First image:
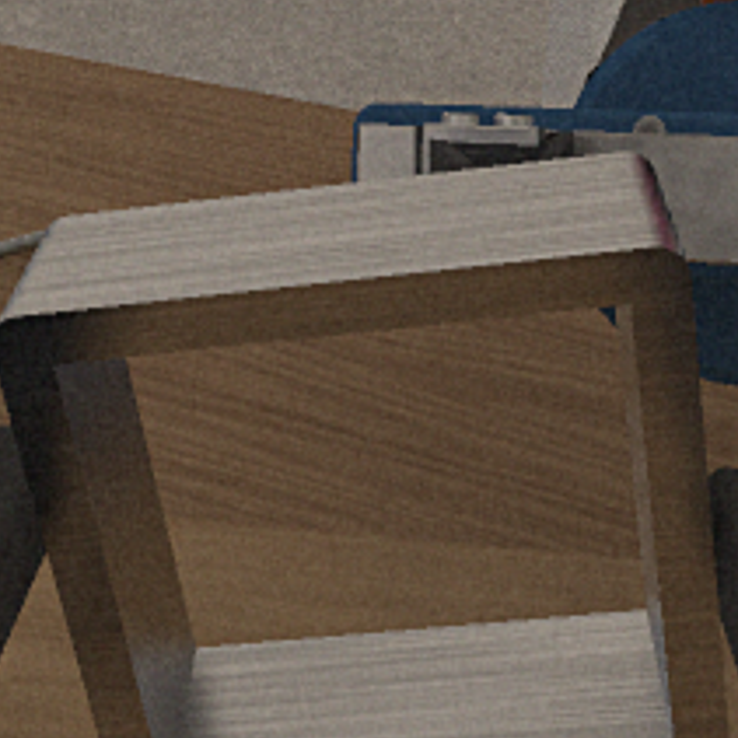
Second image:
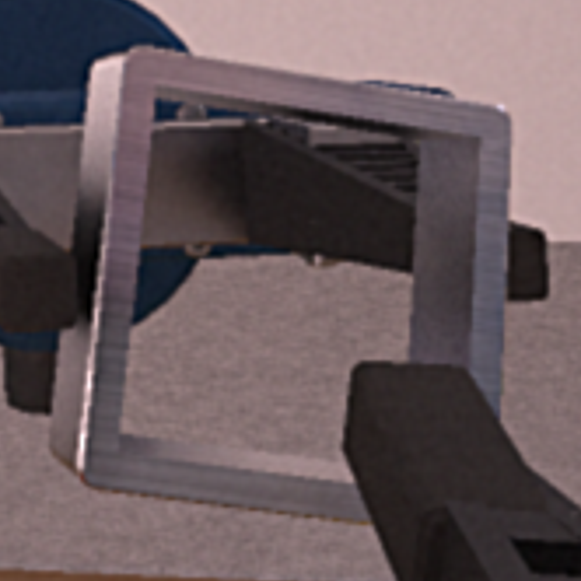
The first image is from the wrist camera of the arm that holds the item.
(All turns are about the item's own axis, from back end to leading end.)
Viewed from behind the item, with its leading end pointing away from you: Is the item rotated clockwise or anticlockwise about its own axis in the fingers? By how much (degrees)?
anticlockwise, 10.7°
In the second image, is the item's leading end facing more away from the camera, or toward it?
toward
